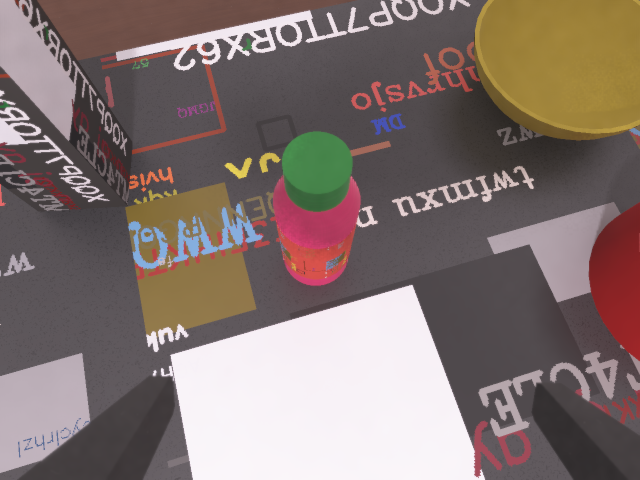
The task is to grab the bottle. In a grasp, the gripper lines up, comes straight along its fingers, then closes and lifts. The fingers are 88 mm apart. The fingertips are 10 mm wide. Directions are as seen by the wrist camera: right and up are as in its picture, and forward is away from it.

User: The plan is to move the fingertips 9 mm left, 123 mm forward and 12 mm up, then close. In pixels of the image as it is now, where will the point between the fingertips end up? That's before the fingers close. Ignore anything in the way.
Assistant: [319, 290]

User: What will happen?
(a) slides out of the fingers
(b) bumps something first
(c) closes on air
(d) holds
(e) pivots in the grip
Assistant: c

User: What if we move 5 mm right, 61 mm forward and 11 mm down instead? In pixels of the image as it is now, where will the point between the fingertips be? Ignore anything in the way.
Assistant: [354, 368]

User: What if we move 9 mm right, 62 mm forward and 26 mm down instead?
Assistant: [366, 409]

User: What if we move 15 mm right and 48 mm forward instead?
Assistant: [386, 348]

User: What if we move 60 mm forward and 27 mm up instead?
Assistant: [342, 268]

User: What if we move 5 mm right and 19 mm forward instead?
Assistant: [367, 371]

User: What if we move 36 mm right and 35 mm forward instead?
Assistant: [458, 357]
